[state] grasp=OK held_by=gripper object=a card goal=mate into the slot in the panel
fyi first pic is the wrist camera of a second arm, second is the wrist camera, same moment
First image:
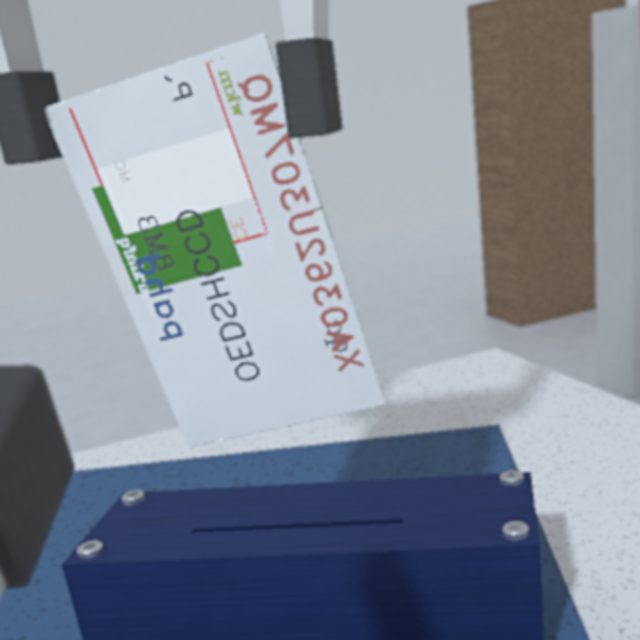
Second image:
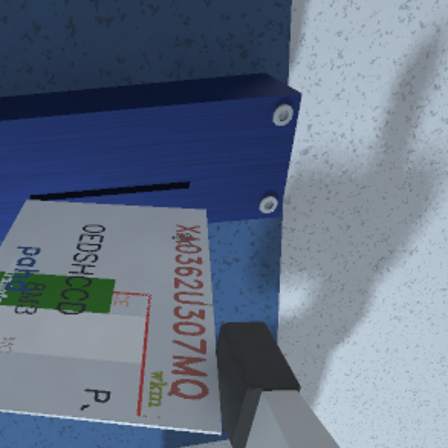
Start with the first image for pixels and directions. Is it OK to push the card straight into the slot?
No. Tilt the card's back end 11° right, pivoting on its tip. Roll it 4° counterclockwise, as seen from its back end. Shift the card 1.1 mm left and 5.0 mm to the near side. Then push it straight in.
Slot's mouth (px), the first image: x=296, y=525
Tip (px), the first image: x=284, y=426
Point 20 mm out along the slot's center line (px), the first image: x=284, y=455
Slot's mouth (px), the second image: x=109, y=191
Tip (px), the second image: x=114, y=205
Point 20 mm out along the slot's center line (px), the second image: x=114, y=214
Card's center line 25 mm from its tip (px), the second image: x=104, y=246
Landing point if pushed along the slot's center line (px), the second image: x=108, y=176
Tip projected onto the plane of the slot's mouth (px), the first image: x=299, y=516
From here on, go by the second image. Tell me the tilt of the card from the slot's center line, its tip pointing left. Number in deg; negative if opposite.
-11
